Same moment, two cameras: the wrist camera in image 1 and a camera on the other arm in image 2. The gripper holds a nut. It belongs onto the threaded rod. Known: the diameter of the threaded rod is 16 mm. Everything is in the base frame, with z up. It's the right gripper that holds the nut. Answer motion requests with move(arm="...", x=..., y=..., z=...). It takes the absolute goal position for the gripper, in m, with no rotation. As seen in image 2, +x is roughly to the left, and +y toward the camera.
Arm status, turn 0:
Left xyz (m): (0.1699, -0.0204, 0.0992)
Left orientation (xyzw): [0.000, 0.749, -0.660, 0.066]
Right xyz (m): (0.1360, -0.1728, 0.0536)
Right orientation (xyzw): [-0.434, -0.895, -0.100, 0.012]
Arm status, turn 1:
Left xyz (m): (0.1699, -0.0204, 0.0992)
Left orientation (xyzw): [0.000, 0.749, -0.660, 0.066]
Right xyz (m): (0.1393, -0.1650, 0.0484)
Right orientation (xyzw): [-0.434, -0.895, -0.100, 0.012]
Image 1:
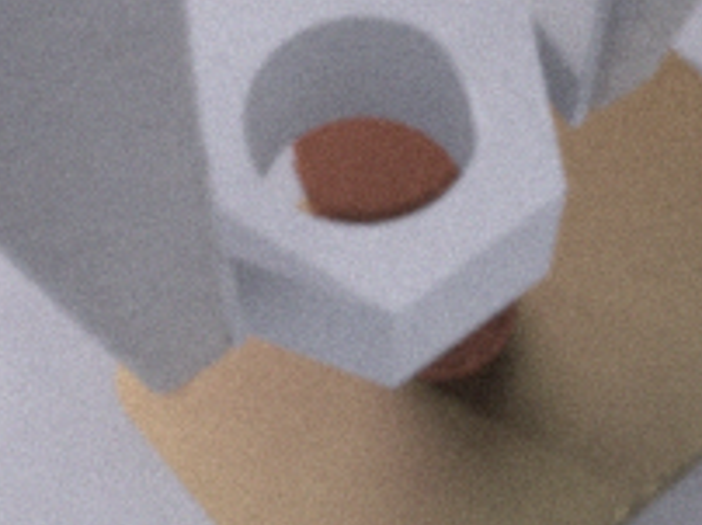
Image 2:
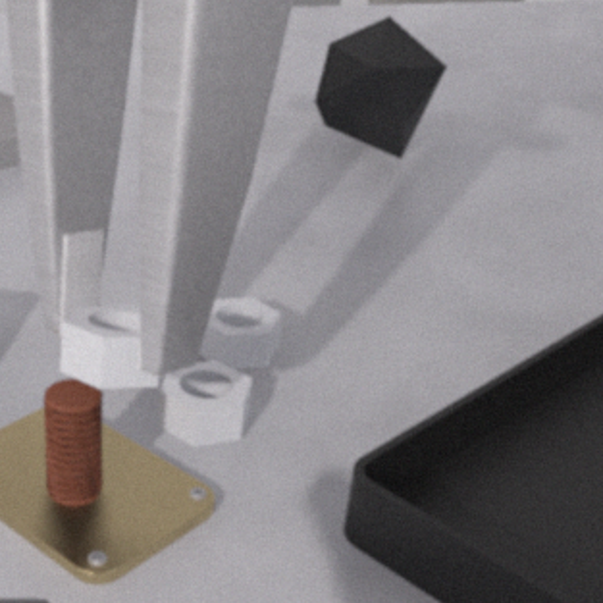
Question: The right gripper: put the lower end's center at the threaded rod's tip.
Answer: move(arm="right", x=0.1506, y=-0.1645, z=0.0420)
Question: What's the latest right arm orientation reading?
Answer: [-0.434, -0.895, -0.100, 0.012]
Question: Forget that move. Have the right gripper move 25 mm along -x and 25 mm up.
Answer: move(arm="right", x=0.1143, y=-0.1650, z=0.0734)
